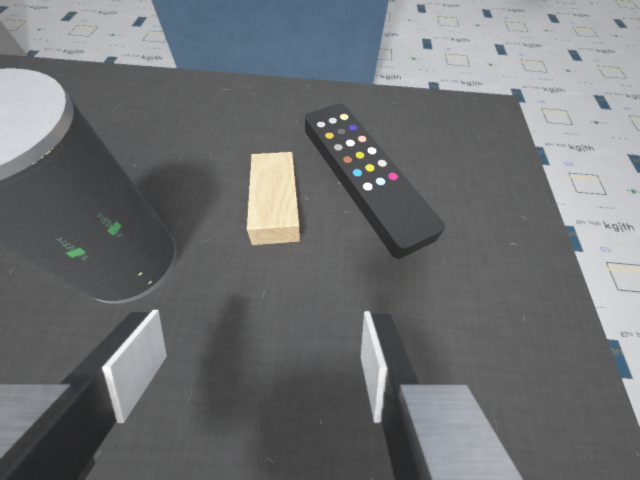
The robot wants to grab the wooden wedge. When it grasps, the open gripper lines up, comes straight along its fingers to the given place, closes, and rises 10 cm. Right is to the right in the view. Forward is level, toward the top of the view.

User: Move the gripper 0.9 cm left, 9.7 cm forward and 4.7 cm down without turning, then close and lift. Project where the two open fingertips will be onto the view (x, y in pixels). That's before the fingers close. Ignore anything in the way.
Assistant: [212, 209] and [330, 211]

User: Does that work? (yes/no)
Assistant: yes

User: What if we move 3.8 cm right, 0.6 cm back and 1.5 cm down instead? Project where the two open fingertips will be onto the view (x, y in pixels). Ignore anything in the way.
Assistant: [258, 354] and [440, 355]

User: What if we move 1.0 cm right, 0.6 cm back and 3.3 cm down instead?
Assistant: [207, 361] and [373, 361]
